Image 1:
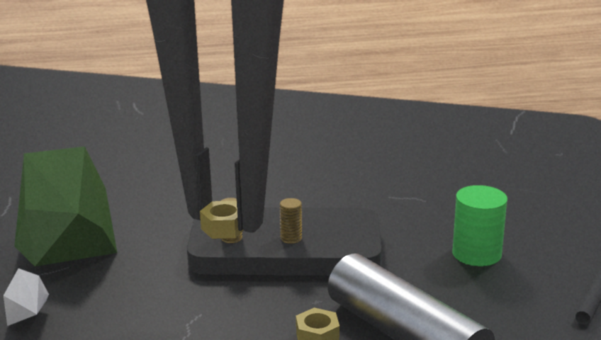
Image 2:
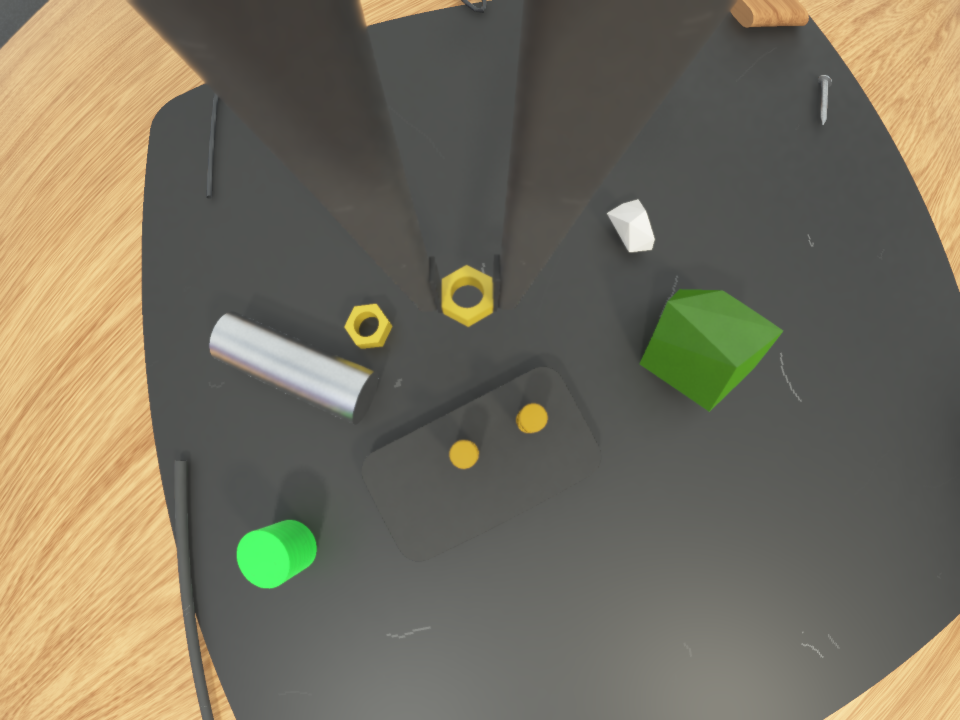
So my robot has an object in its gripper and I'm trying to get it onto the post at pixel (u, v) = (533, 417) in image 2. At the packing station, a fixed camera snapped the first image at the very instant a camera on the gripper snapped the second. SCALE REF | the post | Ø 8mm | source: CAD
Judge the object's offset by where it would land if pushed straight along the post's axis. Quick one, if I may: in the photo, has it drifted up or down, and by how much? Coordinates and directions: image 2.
Up, 30.6 mm

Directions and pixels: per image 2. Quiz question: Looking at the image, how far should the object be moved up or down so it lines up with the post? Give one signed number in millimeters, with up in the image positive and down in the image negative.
-30.6 mm

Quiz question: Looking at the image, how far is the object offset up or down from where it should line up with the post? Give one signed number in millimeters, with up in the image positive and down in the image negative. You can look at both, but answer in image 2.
+30.6 mm

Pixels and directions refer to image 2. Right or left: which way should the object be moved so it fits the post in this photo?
right

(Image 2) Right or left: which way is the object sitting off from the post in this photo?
left
